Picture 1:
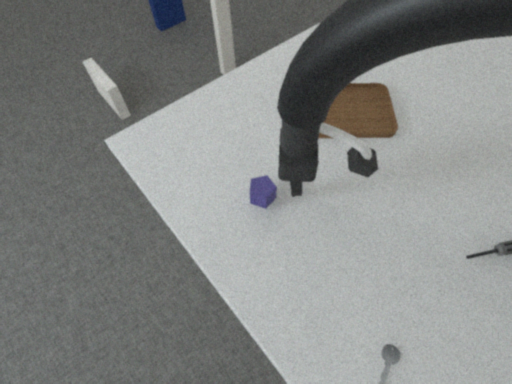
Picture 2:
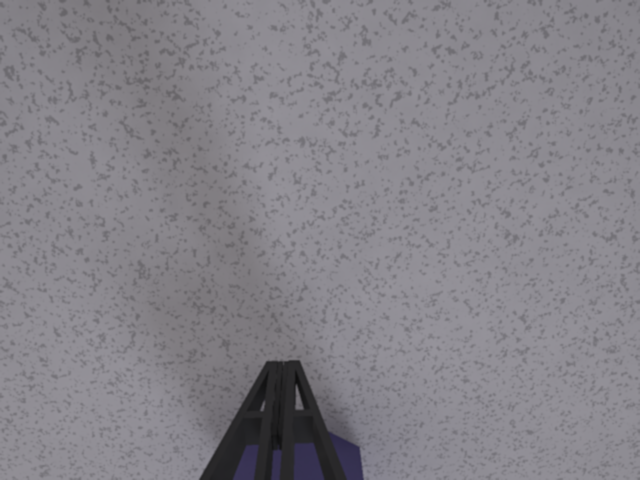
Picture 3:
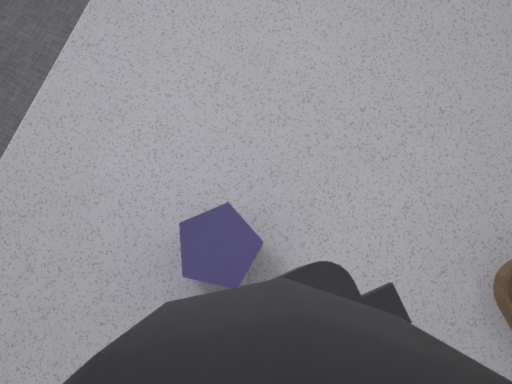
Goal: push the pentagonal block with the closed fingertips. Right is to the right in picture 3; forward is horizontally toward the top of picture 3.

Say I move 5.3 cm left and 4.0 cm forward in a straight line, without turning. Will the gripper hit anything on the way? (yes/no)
yes
